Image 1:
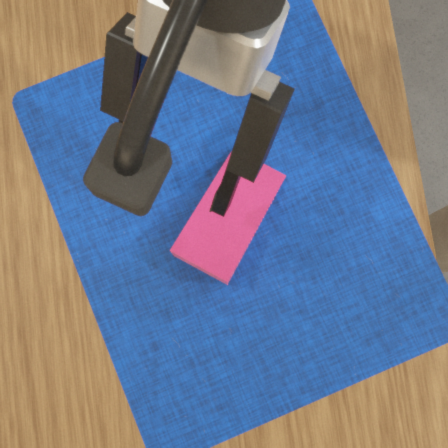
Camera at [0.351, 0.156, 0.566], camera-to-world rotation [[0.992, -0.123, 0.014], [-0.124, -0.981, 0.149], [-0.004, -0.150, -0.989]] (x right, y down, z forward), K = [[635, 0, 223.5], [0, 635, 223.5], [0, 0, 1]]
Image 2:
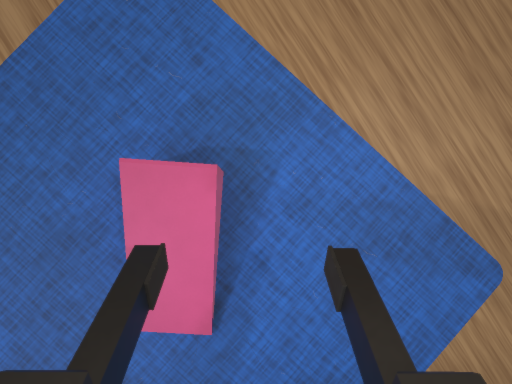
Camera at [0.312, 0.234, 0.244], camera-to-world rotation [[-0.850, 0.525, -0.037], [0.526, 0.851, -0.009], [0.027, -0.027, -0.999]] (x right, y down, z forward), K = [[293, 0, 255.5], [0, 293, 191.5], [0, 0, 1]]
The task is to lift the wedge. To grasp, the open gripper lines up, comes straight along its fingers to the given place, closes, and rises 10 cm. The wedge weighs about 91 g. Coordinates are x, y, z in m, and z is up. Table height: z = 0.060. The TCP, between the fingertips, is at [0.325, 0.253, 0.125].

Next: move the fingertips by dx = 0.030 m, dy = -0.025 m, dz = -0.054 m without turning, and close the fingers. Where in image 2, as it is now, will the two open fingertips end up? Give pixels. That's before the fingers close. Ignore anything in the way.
[125, 229] and [235, 231]

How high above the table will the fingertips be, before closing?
0.011 m

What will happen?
It's held firmly, and lifts cleanly.

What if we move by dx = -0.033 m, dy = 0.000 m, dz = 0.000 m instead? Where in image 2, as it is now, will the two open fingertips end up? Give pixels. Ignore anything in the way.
[236, 212] and [392, 215]

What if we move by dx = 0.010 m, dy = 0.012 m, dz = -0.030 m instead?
[178, 274] and [305, 276]

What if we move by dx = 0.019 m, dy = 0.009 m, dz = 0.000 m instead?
[137, 299] and [297, 300]

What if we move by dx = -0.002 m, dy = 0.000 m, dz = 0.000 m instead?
[171, 252] and [329, 254]

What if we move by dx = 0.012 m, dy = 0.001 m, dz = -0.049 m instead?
[173, 251] and [285, 253]

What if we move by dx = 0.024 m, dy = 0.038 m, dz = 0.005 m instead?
[162, 377] and [329, 378]

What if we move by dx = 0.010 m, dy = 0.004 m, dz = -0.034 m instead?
[172, 260] and [295, 262]

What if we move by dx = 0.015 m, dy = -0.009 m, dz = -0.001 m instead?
[124, 254] and [282, 257]
